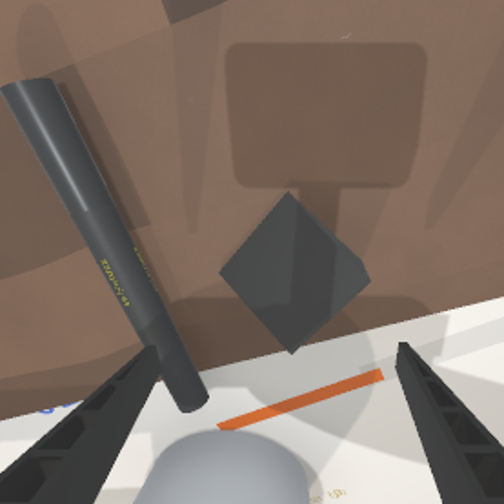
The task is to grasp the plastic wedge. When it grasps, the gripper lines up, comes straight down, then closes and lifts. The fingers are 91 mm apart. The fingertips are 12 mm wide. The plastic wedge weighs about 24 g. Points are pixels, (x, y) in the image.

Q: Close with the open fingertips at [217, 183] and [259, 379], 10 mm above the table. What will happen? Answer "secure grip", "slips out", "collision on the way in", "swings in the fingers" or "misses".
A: slips out
